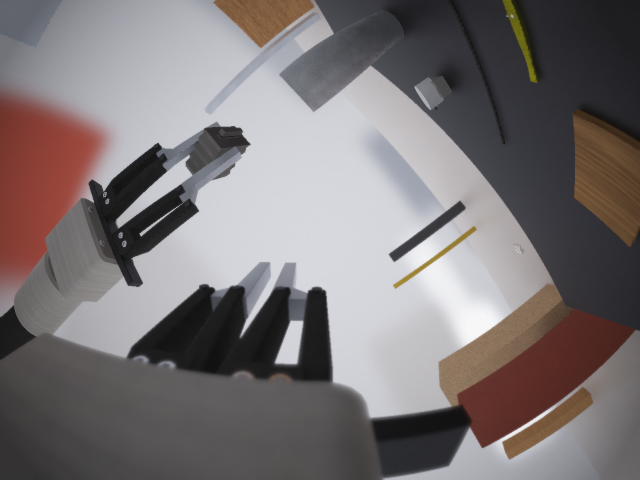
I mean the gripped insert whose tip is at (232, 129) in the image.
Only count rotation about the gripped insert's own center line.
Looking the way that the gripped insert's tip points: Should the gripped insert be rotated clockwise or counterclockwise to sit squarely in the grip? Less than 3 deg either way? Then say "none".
Counterclockwise
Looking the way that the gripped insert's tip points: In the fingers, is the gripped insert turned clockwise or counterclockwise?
Clockwise
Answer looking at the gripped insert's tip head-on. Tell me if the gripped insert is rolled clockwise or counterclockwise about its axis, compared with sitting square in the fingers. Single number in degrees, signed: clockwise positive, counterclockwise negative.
-9
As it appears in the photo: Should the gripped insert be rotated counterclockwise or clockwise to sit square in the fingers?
Clockwise
